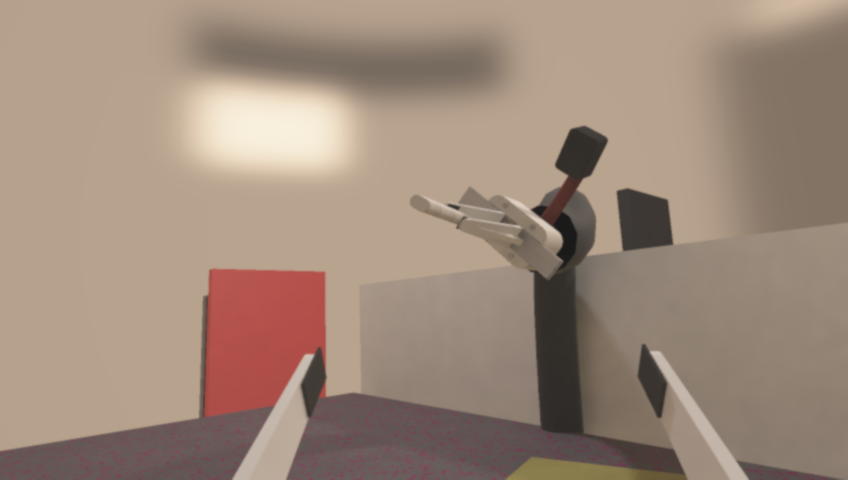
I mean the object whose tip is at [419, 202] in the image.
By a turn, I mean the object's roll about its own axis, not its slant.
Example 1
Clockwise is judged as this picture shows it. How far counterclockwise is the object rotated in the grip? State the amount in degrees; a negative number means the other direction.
11
